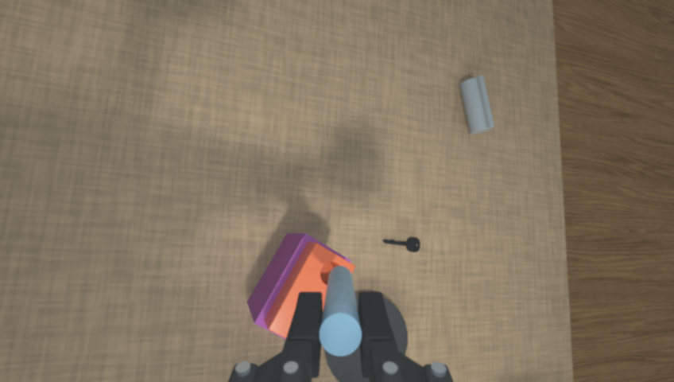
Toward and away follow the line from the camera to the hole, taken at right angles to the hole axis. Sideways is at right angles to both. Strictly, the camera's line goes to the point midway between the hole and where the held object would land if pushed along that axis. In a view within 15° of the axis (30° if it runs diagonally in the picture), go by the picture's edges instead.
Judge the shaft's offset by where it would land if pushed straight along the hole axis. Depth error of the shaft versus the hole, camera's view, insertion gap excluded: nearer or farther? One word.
nearer
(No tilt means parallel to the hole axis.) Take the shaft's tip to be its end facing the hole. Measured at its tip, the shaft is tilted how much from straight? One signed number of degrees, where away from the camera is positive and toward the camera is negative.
+17°
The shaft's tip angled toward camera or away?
away
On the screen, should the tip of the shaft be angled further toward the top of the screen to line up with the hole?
No
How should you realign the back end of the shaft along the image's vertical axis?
Tilt it up
